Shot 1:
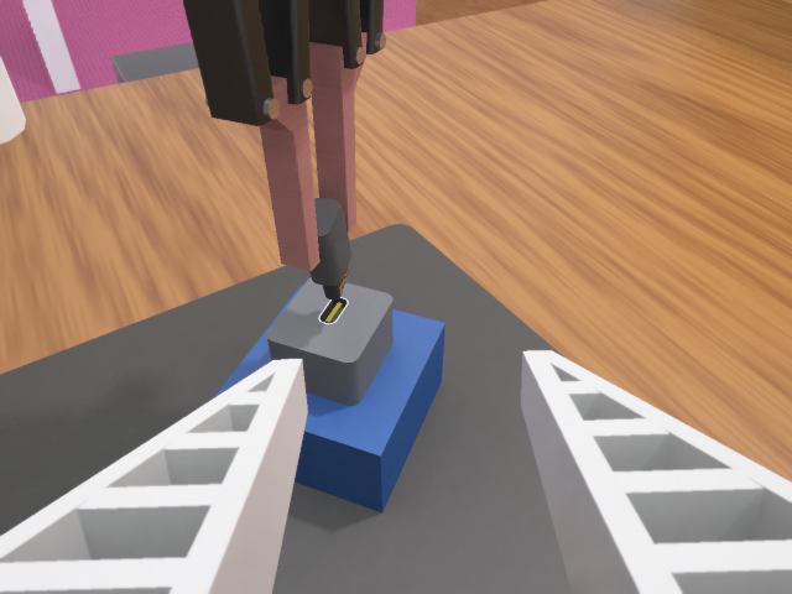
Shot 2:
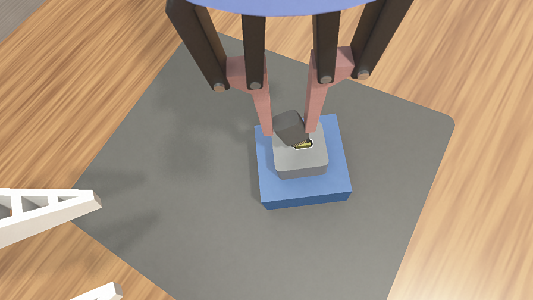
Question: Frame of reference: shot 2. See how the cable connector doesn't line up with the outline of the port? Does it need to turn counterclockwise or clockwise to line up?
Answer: clockwise

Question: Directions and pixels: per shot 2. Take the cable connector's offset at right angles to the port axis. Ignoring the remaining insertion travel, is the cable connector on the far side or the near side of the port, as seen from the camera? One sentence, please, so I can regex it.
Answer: It is on the near side.

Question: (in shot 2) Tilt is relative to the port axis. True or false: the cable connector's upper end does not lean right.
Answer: true

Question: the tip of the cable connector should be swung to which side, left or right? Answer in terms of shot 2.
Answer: left

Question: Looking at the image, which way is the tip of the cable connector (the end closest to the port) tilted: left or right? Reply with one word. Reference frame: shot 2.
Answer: right

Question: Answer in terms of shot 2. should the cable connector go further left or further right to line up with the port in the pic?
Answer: further right

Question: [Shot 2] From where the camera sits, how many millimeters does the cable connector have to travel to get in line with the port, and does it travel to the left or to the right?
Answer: 2.1 mm, to the right

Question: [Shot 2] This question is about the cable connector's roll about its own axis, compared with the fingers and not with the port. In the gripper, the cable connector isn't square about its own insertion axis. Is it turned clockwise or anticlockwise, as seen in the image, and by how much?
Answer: anticlockwise, 10.0°

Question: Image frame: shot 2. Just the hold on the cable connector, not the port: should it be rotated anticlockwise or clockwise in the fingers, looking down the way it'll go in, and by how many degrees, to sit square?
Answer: Clockwise, 10.0°

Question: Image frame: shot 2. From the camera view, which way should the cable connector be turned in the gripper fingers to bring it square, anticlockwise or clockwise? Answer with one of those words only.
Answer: clockwise
